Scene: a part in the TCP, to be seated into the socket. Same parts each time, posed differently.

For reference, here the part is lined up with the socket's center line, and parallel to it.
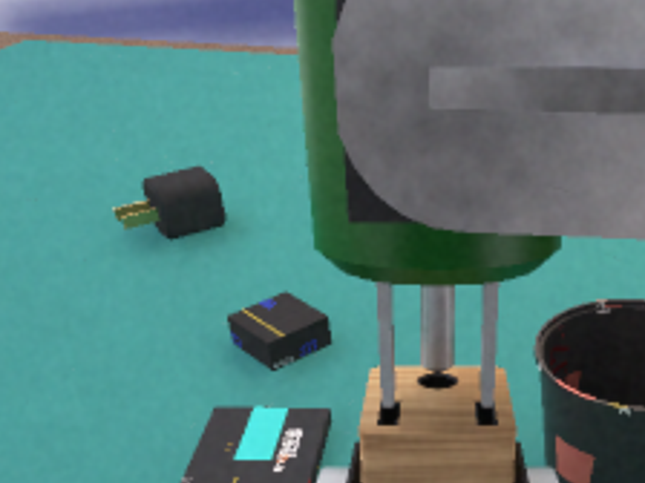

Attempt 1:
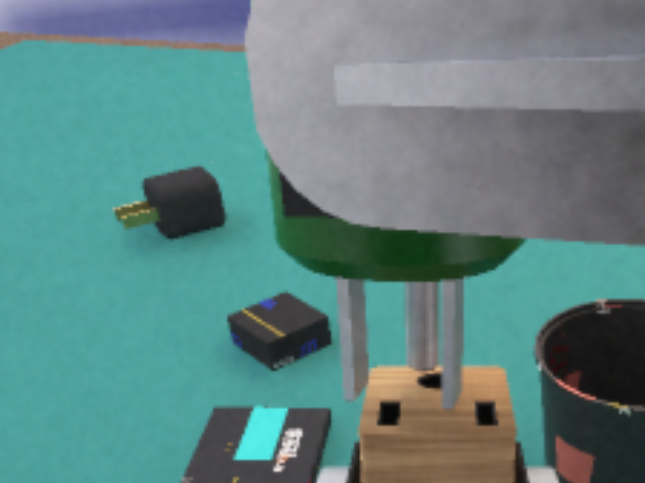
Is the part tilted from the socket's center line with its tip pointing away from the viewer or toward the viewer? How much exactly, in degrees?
1° toward
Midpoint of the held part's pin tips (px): [413, 382]

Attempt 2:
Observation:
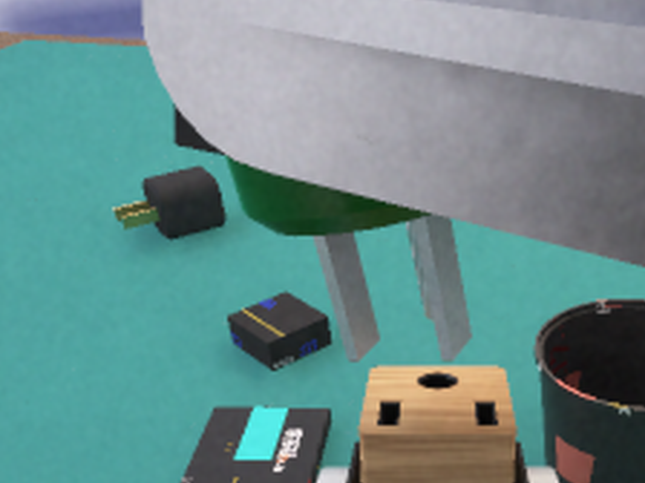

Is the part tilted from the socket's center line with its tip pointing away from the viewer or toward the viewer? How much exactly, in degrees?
2° away
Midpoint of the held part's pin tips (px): [426, 334]

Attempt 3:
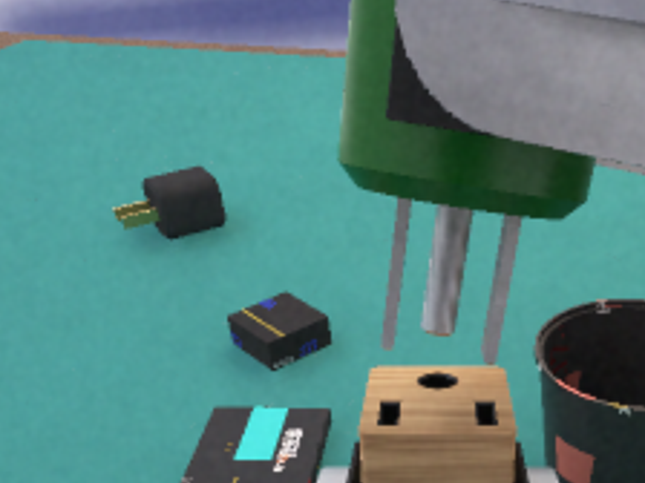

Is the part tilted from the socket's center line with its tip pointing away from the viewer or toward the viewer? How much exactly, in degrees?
7° toward
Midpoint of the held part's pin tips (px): [437, 342]

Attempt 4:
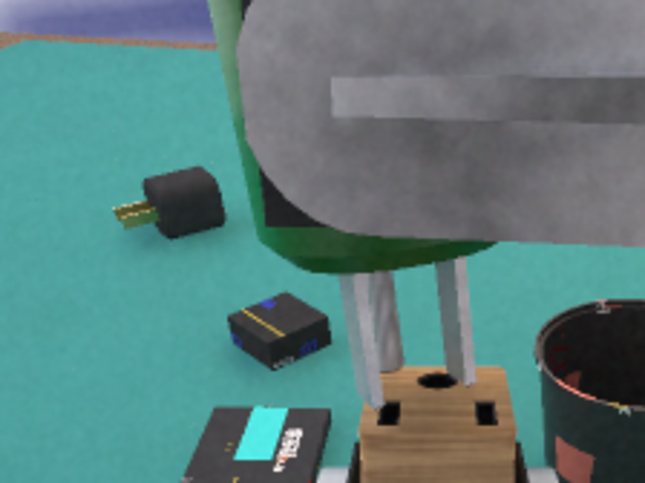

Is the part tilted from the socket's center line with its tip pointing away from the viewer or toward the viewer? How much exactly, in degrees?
3° toward
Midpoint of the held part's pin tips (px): [403, 380]

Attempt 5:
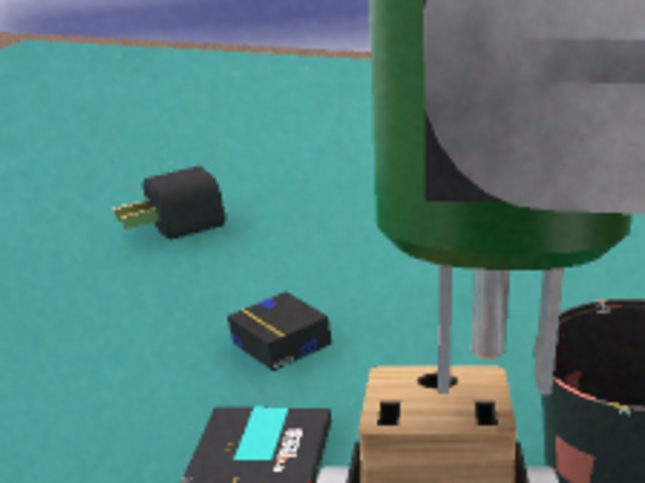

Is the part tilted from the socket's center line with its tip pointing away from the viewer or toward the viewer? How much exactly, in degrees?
1° away
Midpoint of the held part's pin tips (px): [490, 370]
